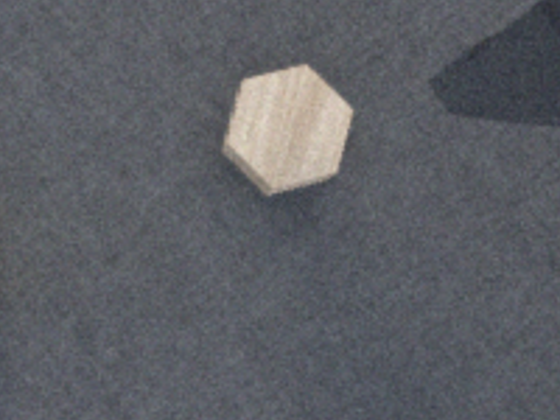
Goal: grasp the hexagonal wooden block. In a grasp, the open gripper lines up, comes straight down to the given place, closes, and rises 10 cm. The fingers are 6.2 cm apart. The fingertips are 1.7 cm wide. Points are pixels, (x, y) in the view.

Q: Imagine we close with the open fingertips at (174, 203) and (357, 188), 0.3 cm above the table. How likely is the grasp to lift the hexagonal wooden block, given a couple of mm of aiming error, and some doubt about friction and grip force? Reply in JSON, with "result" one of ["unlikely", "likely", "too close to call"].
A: {"result": "too close to call"}
